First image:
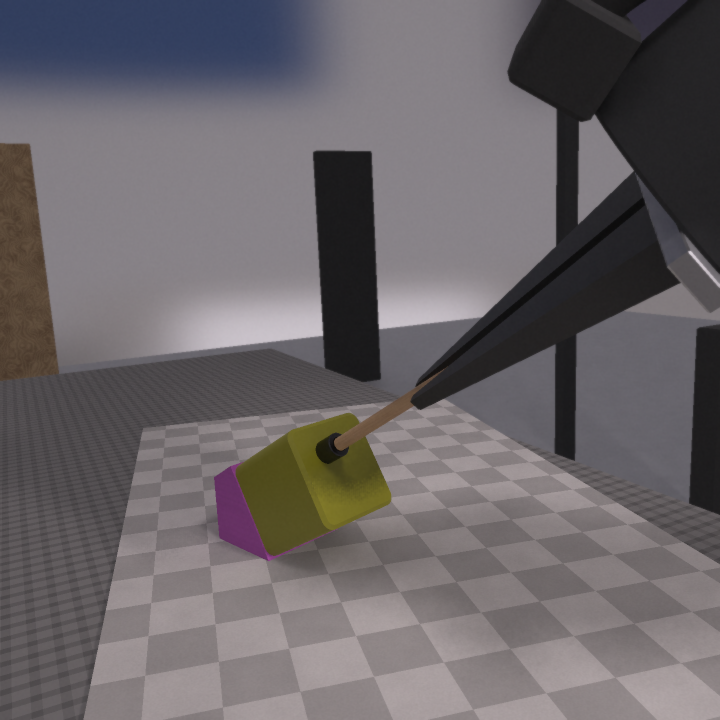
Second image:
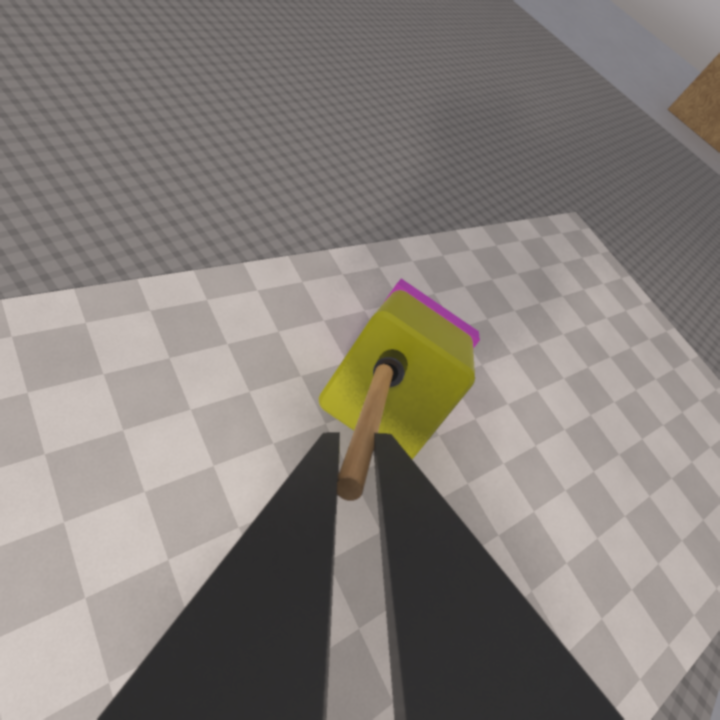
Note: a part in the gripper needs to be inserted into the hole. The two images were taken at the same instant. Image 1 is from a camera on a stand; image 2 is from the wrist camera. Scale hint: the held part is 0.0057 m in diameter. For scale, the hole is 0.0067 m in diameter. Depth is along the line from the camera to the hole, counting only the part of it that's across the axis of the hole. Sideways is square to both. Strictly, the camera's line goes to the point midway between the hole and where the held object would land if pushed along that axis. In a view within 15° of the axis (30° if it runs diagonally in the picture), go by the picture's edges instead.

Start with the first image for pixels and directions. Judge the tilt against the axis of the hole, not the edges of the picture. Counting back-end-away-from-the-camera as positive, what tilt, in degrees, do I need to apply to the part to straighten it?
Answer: -3.2 degrees

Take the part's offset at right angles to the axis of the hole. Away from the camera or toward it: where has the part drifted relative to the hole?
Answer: Toward it

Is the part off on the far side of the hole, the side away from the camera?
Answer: No
